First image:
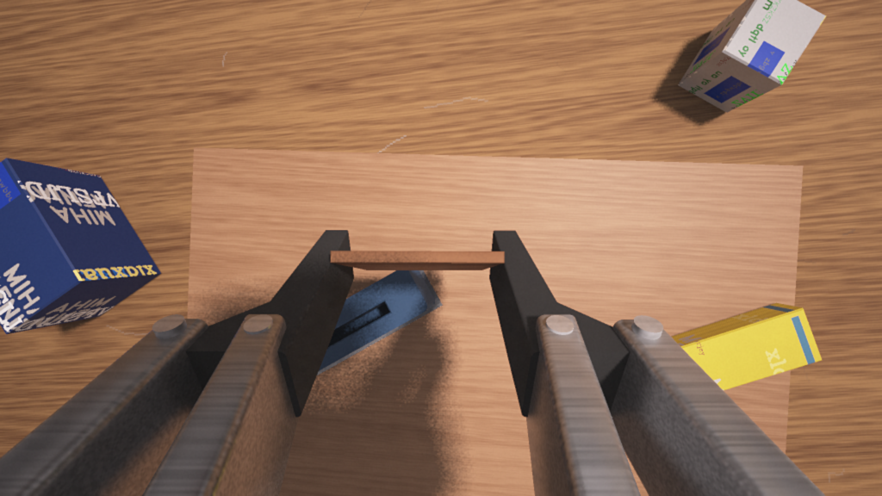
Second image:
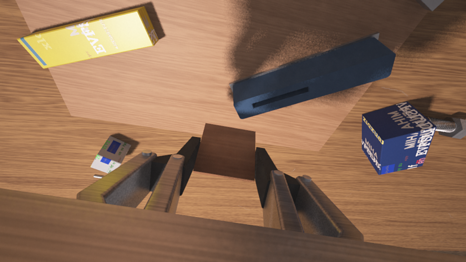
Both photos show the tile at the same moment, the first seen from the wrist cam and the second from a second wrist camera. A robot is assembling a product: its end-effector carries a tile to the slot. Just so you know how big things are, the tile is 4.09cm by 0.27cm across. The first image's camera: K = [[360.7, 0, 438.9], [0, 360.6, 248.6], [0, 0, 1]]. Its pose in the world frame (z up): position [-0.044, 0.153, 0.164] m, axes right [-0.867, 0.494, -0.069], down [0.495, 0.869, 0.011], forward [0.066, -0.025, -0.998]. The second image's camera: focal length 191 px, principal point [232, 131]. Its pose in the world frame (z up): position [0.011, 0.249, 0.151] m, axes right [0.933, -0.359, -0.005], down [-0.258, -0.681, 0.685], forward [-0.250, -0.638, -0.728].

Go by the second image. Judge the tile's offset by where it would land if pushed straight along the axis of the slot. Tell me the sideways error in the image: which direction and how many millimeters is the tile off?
Left, 42 mm
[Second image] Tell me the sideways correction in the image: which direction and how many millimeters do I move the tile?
Right, 42 mm
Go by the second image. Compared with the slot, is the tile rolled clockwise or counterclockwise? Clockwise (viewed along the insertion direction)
clockwise
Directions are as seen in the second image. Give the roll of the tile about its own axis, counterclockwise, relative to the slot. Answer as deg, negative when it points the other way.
-29
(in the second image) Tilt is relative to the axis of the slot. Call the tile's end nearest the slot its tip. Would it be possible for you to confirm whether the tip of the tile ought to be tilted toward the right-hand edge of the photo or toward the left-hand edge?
It ought to be tilted toward the left-hand edge.
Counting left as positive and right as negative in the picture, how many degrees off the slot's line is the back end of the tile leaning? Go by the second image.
7°
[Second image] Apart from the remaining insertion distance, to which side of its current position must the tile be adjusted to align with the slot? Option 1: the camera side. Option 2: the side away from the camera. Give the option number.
1
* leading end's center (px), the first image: [424, 266]
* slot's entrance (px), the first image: [340, 333]
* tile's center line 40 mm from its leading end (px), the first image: [418, 258]
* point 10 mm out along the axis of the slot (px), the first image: [329, 337]
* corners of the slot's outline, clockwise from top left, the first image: [291, 353], [384, 301], [390, 312], [296, 364]
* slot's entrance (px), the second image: [279, 98]
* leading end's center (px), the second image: [230, 128]
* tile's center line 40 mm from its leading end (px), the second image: [224, 172]
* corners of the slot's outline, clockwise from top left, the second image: [252, 104], [308, 86], [308, 92], [253, 108]
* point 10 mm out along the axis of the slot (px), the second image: [282, 106]
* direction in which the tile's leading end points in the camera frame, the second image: [0.10, -0.75, 0.65]
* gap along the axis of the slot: 11 mm
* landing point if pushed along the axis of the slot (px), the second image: [230, 118]
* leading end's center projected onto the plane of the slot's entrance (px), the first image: [428, 267]
